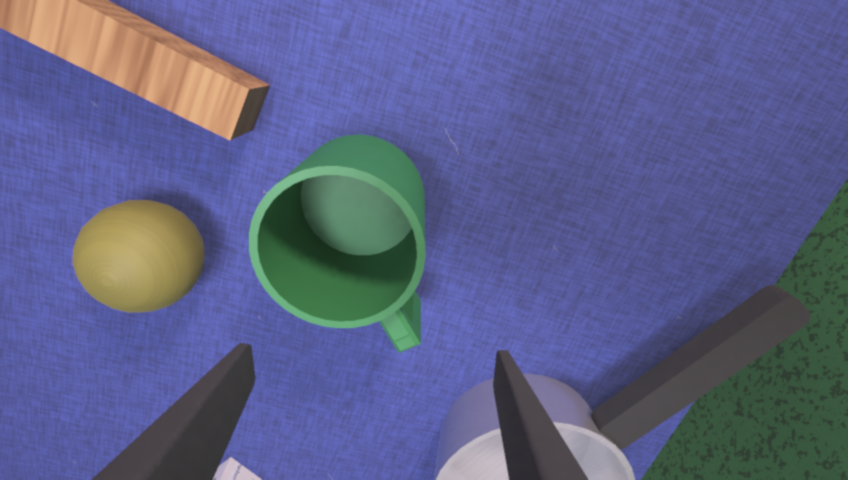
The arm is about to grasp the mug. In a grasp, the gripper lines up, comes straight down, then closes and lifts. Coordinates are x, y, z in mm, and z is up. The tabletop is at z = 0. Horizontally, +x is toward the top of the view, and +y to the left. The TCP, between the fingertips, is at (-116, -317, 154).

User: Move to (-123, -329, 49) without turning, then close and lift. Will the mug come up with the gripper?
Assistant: Yes

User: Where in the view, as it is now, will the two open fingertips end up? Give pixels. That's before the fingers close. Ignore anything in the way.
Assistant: (357, 236) and (486, 240)

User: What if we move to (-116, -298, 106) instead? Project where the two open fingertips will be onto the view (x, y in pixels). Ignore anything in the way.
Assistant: (248, 276) and (422, 281)

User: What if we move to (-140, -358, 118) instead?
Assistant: (418, 355) and (595, 360)

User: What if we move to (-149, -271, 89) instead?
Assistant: (208, 330) and (357, 334)

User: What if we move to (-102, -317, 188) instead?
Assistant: (173, 420) and (528, 428)
